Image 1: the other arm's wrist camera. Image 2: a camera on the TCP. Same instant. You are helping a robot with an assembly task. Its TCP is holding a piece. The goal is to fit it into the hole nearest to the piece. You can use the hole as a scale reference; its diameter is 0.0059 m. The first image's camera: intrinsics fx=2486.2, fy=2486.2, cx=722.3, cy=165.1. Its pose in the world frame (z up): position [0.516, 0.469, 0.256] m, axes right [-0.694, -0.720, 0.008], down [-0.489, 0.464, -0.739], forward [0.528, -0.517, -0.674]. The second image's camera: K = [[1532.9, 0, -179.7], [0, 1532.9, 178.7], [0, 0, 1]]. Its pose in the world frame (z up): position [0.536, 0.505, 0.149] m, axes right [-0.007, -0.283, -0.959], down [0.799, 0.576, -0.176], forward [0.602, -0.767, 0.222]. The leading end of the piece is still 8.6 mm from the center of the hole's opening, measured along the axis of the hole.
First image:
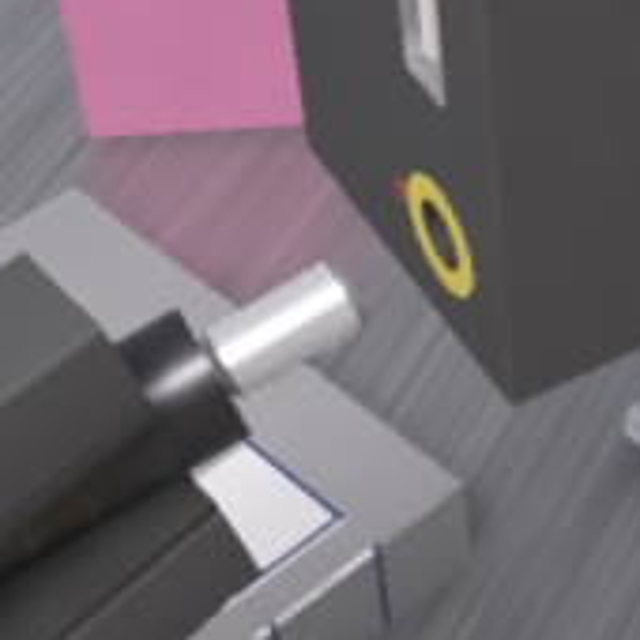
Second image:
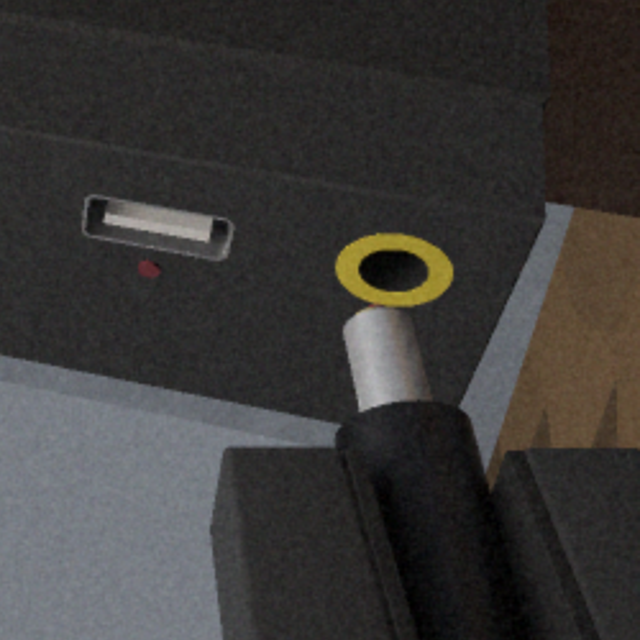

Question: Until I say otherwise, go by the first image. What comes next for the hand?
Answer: Tilt the piece's tail end 8° toward the top of the picture and 12° to the near side, pivoting on its tip. Move the piece 1.2 mm toward the top of the picture and 3.6 mm to the far side. Then push it straight in.
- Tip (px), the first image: (353,289)
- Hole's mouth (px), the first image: (440,235)
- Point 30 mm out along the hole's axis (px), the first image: (50,399)
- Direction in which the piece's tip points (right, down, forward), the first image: [0.84, -0.50, 0.20]
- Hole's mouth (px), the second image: (393,270)
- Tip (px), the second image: (375,319)
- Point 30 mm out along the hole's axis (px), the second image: (377,569)
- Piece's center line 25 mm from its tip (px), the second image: (441,602)
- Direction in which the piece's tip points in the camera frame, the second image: [0.04, -0.77, 0.64]
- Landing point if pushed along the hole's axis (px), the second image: (380,242)
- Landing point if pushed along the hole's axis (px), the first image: (460,244)

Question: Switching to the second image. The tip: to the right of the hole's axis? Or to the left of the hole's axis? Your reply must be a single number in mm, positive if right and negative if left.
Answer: -1.2
